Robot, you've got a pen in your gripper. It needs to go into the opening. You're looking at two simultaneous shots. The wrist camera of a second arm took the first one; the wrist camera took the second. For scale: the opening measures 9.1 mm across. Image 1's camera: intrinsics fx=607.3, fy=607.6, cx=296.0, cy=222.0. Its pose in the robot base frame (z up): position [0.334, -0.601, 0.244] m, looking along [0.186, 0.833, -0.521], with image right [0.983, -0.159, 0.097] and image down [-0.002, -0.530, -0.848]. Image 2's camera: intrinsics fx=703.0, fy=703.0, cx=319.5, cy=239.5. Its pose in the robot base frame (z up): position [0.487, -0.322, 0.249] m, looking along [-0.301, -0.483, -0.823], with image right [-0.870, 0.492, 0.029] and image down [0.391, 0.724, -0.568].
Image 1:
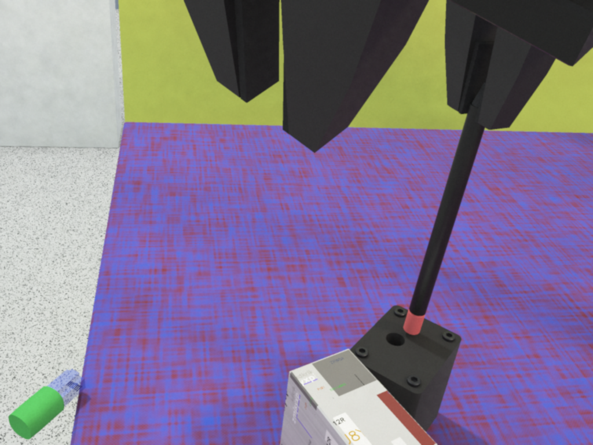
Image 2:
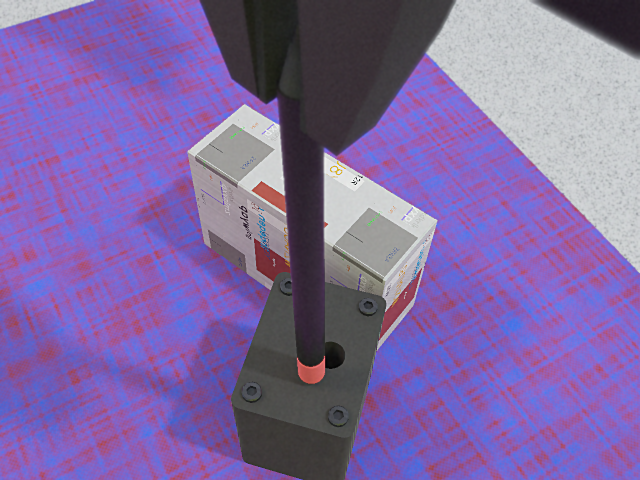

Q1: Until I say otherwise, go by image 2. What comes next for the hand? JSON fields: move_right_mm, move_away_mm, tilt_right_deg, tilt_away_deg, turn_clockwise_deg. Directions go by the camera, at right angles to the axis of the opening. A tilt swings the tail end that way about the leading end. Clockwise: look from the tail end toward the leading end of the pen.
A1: {"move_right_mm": 5.3, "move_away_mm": 7.2, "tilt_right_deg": 2, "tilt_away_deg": 0, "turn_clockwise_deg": 0}
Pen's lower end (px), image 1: [411, 330]
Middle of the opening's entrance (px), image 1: [395, 339]
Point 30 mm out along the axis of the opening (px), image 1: [407, 288]
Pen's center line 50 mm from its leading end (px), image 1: [437, 244]
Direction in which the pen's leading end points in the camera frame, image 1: [-0.13, 0.84, 0.53]
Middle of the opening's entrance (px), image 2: [330, 355]
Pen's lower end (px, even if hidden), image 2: [311, 372]
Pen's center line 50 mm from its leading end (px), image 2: [308, 285]
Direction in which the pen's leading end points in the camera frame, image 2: [0.01, 0.57, 0.82]
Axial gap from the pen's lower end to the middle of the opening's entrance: 2.3 mm
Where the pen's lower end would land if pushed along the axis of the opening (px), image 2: [311, 375]
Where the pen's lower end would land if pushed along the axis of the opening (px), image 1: [410, 334]
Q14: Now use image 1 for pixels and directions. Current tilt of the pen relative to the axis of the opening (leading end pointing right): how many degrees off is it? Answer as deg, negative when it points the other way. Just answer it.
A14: -2
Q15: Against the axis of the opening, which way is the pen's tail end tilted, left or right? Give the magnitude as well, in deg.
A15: Right, 2 deg
